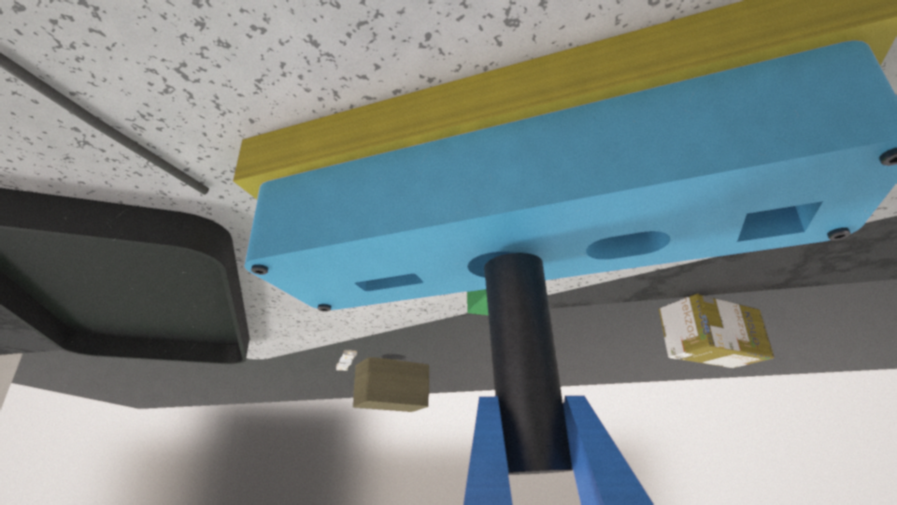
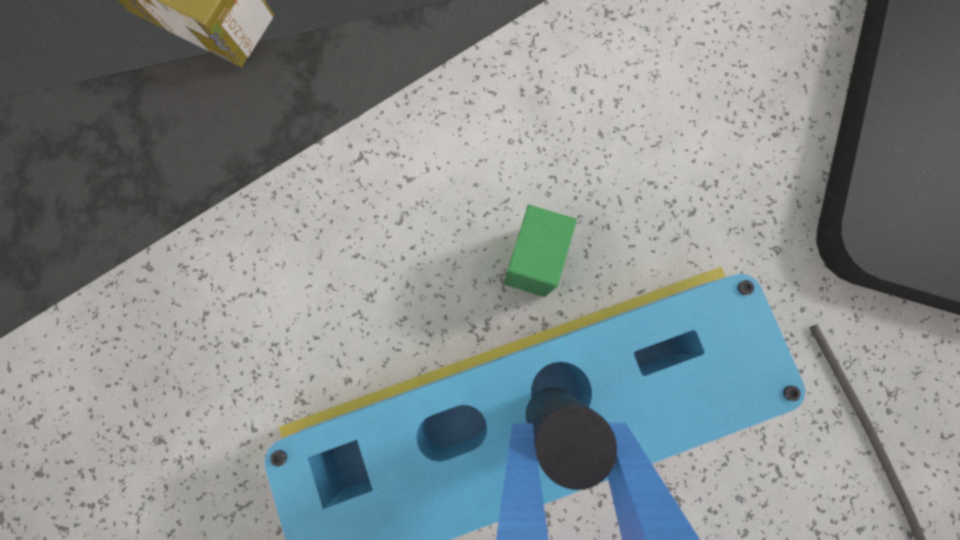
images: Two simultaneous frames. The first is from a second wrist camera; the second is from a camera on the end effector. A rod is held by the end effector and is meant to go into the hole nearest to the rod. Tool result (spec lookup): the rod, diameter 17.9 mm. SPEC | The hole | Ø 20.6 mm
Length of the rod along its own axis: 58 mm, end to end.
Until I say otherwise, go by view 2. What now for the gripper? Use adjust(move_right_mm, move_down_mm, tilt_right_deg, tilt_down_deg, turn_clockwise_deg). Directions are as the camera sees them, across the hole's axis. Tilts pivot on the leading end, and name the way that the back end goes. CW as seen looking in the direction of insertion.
adjust(3.5, -7.0, 2, 0, 0)
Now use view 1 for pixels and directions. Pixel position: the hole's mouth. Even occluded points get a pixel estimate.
x=499, y=265
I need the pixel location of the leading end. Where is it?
x=513, y=265
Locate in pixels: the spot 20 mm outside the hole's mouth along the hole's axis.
x=502, y=325
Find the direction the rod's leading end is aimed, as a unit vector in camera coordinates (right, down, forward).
[-0.05, -0.89, 0.45]
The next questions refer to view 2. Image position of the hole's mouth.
x=561, y=392
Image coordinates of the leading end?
x=552, y=415
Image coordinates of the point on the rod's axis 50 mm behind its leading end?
x=571, y=441
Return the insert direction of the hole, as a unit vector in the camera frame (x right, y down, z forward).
[0.01, 0.15, 0.99]
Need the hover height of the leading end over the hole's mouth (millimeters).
3 mm
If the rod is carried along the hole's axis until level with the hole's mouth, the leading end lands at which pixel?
x=551, y=414
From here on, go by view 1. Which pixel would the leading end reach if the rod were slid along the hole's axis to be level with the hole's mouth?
x=512, y=256
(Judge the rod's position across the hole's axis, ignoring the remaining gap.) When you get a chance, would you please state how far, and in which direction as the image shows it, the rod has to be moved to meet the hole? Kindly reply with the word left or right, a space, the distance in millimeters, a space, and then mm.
left 4 mm
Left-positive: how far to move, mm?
4 mm
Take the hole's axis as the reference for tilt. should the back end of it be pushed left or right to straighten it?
left
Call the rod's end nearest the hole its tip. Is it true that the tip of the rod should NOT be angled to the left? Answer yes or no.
yes
